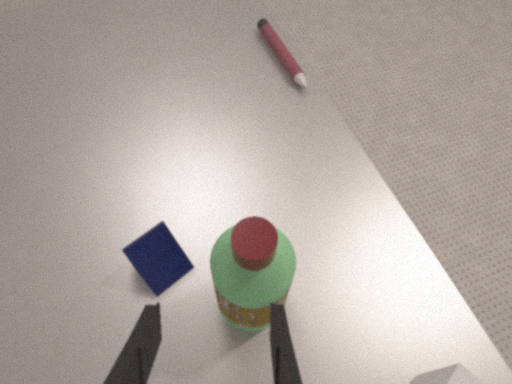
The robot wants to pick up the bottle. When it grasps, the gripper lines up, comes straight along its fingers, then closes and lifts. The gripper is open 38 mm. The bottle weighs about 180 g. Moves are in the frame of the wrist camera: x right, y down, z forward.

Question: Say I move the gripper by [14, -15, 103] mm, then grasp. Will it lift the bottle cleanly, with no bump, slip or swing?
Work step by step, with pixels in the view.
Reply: Open fingertips: [224, 241] and [286, 241]
Their height above the table: 109 mm
Way in: clear.
The fingers overlap it by 21 mm from their tips.
Width at the pads: 27 mm
Once gripped, the pads press on it head-on.
Weight: about 180 g
Center of mass: [252, 276]
The pads can hold that.
Answer: Yes
